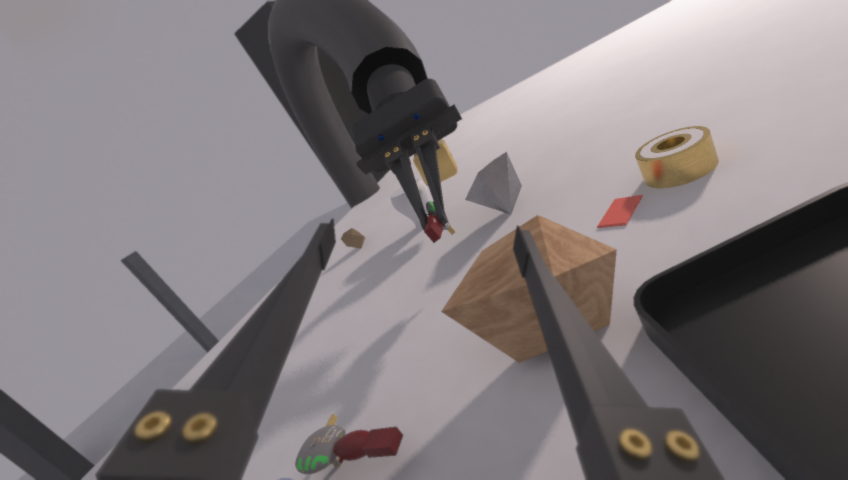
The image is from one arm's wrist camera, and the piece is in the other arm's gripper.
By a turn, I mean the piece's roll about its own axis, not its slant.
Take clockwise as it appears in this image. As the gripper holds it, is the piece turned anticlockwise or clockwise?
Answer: Anticlockwise
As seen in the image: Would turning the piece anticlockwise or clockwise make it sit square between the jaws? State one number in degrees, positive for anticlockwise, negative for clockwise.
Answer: -11
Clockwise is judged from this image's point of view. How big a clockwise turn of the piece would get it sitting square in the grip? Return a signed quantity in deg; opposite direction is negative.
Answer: 11
